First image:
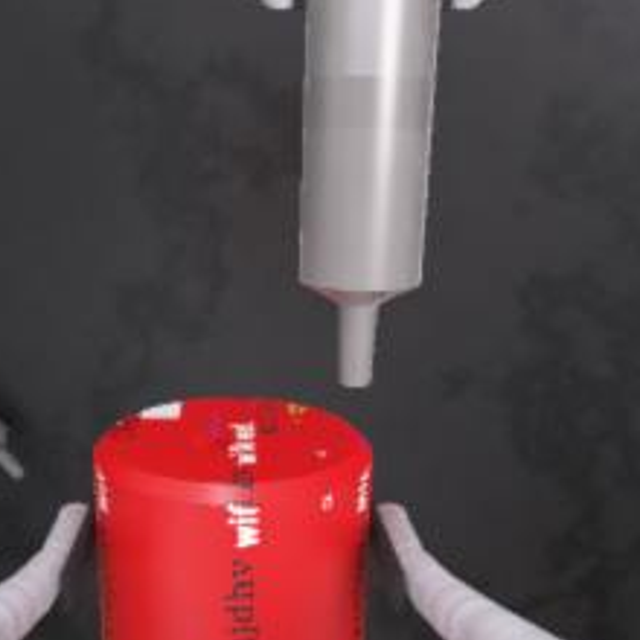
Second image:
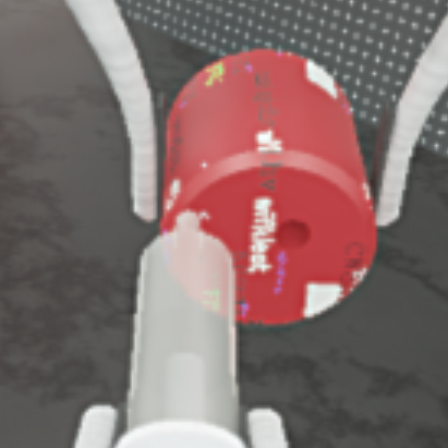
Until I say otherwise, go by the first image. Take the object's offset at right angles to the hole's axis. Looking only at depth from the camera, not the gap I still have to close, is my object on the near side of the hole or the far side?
It's on the near side.
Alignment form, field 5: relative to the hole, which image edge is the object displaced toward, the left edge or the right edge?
Right edge
